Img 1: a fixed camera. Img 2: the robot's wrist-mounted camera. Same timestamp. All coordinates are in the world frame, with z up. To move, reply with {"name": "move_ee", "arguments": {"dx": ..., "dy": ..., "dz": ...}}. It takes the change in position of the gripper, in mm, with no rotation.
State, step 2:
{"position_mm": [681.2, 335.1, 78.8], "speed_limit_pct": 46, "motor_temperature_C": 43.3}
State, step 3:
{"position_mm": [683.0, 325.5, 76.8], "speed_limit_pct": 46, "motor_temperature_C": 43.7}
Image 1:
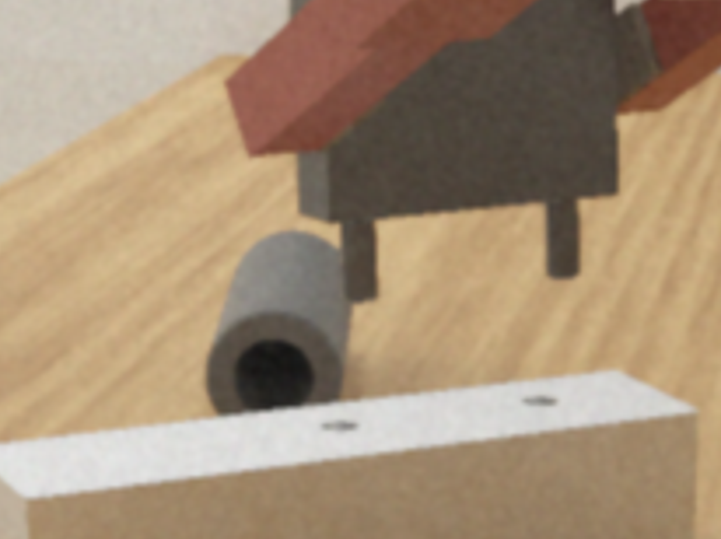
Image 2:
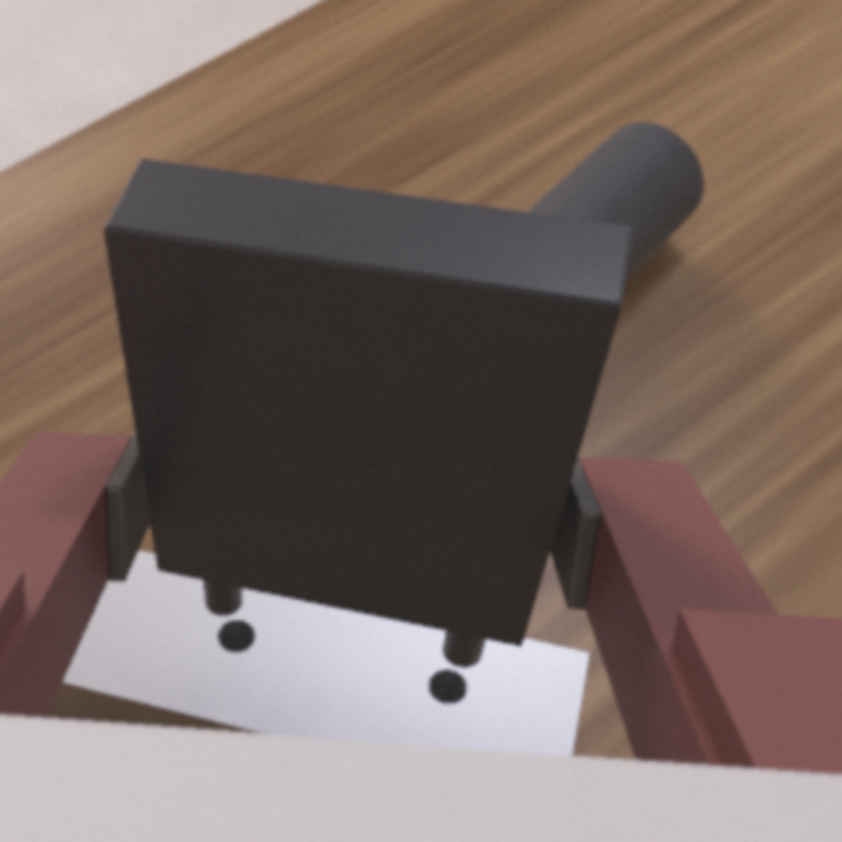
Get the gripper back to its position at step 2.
{"name": "move_ee", "arguments": {"dx": -1.8, "dy": 9.6, "dz": 2.0}}

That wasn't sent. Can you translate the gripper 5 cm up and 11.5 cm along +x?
{"name": "move_ee", "arguments": {"dx": 115.0, "dy": 0.0, "dz": 50.0}}
